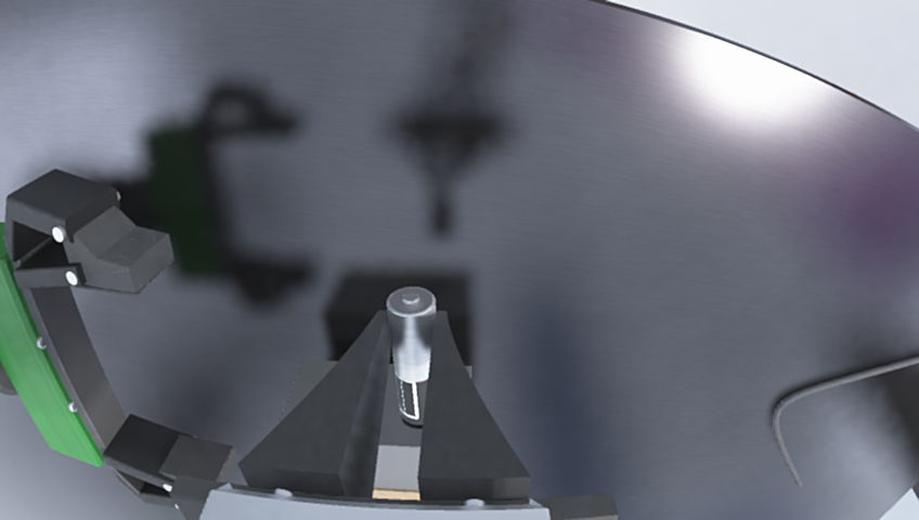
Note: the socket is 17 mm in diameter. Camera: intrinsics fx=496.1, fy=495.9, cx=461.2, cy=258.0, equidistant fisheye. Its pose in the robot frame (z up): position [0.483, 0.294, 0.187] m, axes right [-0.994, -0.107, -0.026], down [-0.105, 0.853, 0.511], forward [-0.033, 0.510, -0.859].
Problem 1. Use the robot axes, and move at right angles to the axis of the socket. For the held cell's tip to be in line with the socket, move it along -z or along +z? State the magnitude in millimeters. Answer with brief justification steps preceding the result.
Move right ≈ -0.2 mm, along [-0.98, -0.11, -0.15]
Move farther from the camera ≈ 18.6 mm, along [0.15, 0.02, -0.99]
z: -0.2 × -0.15 + 18.6 × -0.99 = -18.4 mm
Final answer: -z, 18.4 mm

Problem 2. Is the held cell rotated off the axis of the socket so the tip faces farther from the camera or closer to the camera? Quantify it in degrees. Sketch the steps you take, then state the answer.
If it were straight, the held cell would be seen about 42° from end-on
It's seen about 40° from end-on
Its tail end leans 42 - 40 = 2° closer to the camera, so its tip points farther from the camera
Final answer: Farther, 2 degrees

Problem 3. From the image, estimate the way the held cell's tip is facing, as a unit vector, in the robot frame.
[-0.11, 0.99, -0.03]

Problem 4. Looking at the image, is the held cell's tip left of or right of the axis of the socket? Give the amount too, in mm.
Right, 0.2 mm

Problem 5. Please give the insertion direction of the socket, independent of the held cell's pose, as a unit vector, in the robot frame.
[-0.11, 0.99, 0.00]

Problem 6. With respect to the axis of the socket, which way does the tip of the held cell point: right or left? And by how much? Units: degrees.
0 degrees

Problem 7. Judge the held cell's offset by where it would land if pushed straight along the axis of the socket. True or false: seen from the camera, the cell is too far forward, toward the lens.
True

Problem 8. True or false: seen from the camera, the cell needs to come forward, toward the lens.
False

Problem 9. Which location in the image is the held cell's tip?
[420, 410]

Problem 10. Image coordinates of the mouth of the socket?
[419, 413]

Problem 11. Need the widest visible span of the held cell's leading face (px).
40 px

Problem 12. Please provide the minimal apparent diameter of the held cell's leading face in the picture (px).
30 px

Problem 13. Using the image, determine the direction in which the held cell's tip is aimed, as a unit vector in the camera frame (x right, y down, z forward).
[0.00, 0.84, 0.54]

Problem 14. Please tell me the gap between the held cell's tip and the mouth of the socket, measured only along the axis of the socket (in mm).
22.7 mm

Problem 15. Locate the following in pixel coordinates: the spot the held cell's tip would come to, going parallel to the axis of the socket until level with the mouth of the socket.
[423, 448]

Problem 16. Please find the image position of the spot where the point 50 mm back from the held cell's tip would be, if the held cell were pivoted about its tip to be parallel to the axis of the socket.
[411, 297]
